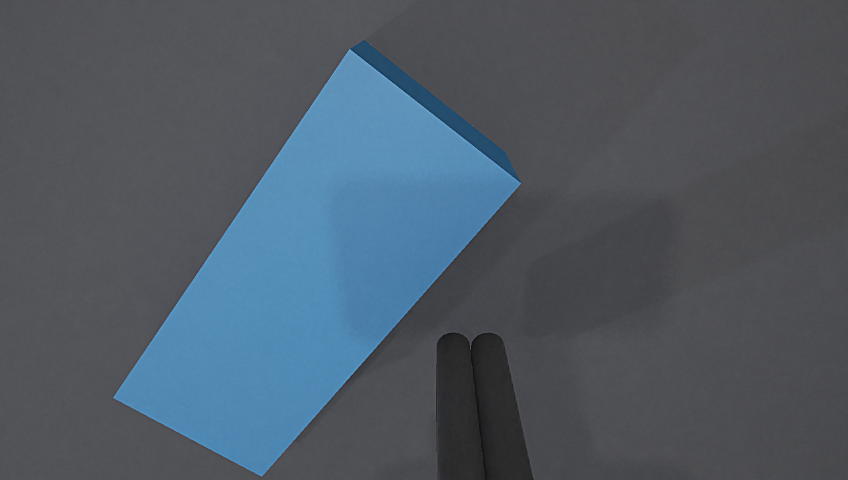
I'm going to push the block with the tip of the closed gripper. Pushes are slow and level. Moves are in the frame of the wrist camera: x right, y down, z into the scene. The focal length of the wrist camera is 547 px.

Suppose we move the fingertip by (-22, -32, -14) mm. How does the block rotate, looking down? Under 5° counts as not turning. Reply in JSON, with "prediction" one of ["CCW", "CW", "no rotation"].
{"prediction": "CCW"}
